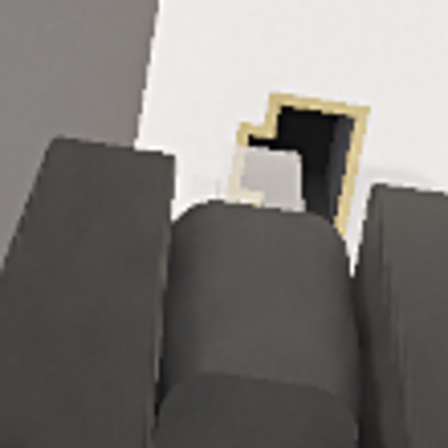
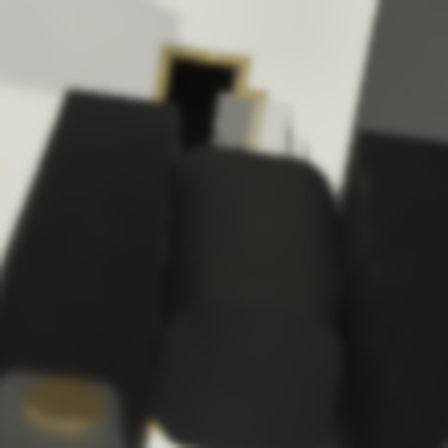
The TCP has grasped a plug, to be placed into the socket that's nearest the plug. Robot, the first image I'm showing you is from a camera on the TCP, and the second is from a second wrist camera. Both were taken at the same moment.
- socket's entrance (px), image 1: x=306, y=171
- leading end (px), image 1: x=250, y=209
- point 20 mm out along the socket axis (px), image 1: x=313, y=265
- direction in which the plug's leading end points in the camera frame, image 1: [0.02, -0.32, 0.95]
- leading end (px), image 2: x=246, y=153
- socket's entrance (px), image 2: x=195, y=115
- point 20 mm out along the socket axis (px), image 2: x=190, y=199
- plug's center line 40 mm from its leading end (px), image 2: x=246, y=366
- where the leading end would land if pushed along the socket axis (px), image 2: x=246, y=116
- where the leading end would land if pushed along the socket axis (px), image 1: x=250, y=169

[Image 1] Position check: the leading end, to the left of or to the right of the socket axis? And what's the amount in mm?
left, 5.0 mm

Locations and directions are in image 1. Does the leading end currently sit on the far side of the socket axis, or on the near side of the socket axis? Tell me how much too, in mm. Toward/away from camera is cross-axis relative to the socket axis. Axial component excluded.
near side, 0.4 mm

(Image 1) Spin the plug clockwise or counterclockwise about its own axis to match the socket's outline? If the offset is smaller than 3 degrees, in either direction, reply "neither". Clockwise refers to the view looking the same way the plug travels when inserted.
neither
